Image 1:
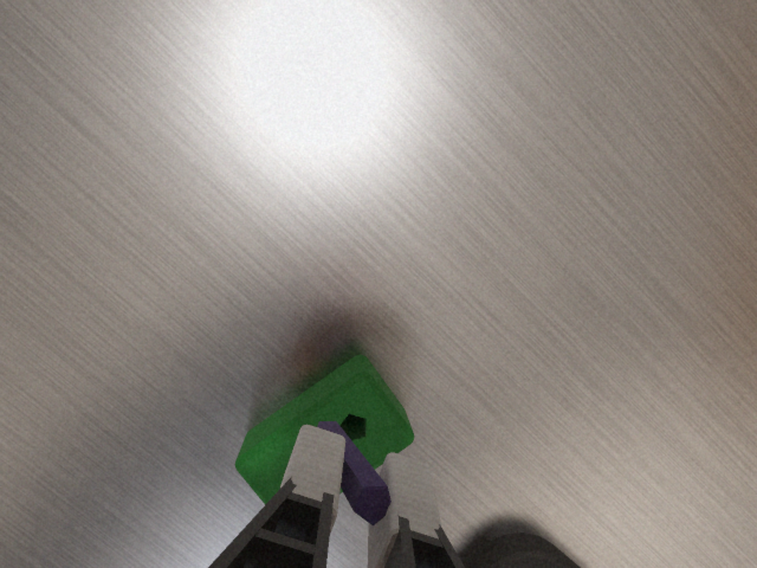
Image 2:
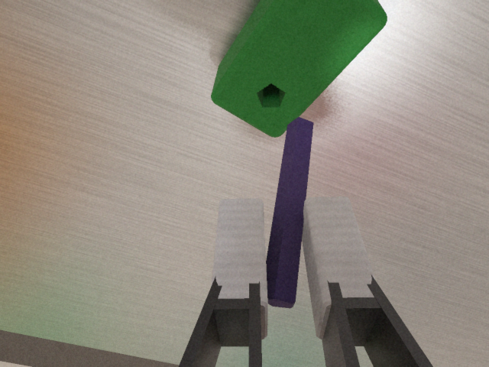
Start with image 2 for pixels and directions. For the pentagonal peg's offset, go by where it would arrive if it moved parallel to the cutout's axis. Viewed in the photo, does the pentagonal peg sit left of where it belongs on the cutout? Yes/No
No
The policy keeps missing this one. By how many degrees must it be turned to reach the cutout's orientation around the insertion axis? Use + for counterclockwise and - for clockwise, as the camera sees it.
-14.2°
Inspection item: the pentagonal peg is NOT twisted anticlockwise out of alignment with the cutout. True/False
False
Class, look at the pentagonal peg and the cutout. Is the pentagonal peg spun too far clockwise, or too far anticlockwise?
anticlockwise
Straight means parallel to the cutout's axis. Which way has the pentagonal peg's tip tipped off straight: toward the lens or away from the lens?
Toward the lens, by 10.7°.
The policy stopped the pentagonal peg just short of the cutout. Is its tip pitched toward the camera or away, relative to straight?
Its tip is pitched toward the camera.
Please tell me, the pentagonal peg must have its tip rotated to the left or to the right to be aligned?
To the left.
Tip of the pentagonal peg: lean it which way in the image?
Left
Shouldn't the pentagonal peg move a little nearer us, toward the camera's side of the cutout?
Yes
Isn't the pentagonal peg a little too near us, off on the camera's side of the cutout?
No
